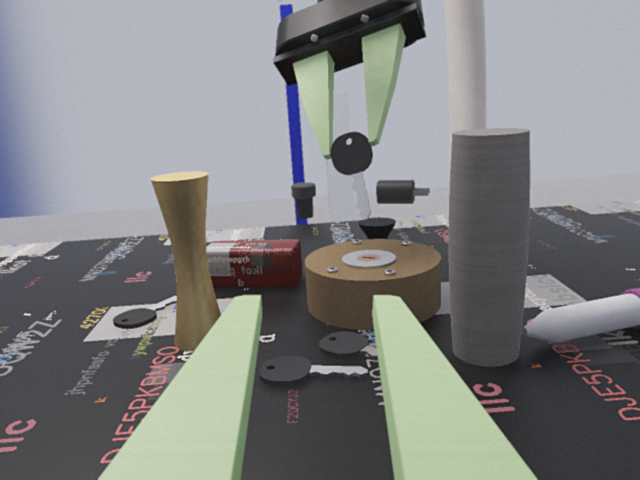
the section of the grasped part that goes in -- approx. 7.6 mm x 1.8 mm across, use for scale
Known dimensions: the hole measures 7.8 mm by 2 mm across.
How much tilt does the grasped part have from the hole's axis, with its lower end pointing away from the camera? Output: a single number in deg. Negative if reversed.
-20
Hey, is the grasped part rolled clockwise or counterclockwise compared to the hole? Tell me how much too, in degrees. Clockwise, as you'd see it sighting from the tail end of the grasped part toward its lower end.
Can't tell exactly from this view: probably between 9° clockwise and 26° counterclockwise. I'd look again from closer, or from another side.
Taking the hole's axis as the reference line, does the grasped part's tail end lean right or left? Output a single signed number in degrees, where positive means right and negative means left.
-10
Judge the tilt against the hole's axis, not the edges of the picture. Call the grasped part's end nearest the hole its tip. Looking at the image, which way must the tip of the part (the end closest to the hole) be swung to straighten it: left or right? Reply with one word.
left
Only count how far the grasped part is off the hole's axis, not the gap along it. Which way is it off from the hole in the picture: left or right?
Left
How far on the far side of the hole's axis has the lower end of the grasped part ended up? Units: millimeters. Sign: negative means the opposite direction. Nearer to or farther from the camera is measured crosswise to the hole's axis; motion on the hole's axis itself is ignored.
-5.9
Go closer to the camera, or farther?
Farther.
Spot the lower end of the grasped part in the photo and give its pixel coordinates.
(365, 219)
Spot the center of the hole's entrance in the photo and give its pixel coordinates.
(368, 257)
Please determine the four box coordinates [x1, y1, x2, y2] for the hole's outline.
[361, 257, 375, 258]
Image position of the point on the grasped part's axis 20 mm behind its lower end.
(358, 184)
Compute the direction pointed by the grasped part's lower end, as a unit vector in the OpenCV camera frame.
[0.20, 0.98, -0.08]
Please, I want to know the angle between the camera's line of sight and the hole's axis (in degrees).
72
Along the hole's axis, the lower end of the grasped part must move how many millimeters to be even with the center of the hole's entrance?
24.2 mm
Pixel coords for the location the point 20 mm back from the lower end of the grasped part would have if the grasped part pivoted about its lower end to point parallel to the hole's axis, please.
(364, 183)
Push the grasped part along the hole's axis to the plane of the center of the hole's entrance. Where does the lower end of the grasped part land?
(367, 260)
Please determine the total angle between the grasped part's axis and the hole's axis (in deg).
22
